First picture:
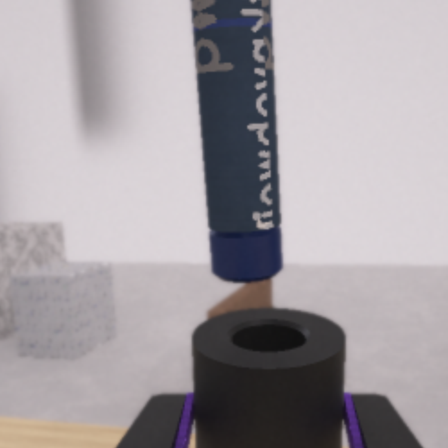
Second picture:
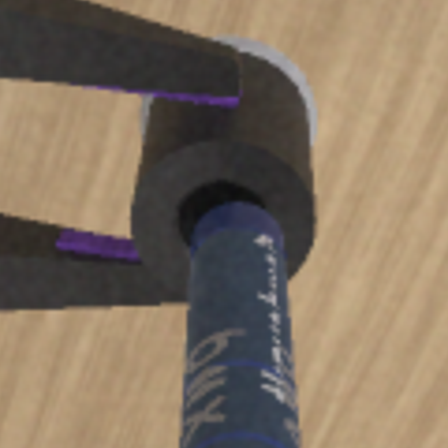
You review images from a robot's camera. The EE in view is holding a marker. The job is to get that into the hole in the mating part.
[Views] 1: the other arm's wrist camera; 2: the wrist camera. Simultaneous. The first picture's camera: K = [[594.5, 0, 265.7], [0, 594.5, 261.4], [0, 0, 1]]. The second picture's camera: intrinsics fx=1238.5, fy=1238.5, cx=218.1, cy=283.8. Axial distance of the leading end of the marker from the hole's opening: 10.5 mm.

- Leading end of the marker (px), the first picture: (247, 274)
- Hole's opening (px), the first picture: (268, 334)
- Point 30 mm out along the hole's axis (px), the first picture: (269, 163)
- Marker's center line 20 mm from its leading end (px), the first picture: (240, 158)
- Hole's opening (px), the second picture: (222, 225)
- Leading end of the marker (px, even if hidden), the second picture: (237, 240)
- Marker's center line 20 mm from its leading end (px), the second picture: (238, 315)
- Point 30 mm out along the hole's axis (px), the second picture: (216, 342)
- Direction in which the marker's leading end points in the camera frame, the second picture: [0.01, -0.49, 0.87]
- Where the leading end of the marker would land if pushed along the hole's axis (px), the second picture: (238, 204)
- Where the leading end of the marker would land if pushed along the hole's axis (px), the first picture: (248, 330)
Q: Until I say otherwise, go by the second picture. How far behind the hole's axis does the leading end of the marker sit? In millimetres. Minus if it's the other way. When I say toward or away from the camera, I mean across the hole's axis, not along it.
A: -3.6
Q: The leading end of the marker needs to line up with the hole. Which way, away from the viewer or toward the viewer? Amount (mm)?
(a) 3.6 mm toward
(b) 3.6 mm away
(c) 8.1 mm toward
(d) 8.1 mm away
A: b
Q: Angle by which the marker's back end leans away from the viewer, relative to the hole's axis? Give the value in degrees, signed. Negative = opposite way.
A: -3
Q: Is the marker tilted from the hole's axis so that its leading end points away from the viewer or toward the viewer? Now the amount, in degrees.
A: 3° away
